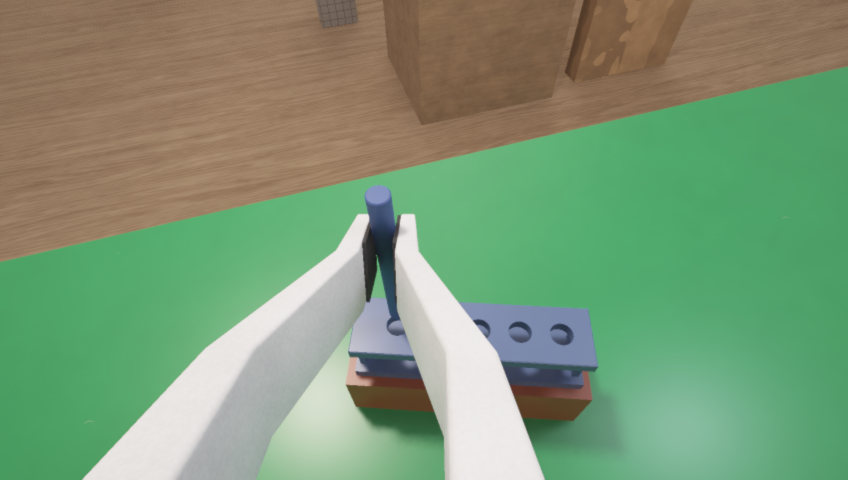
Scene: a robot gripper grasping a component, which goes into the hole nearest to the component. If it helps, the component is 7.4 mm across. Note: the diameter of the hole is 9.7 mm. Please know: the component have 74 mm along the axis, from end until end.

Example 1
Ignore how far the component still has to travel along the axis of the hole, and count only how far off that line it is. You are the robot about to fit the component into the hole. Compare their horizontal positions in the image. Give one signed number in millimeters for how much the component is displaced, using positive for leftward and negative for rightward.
-0.9 mm
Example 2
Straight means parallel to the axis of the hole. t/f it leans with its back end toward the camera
true
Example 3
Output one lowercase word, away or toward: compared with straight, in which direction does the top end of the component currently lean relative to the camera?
toward
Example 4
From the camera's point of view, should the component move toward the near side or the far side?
Toward the near side.
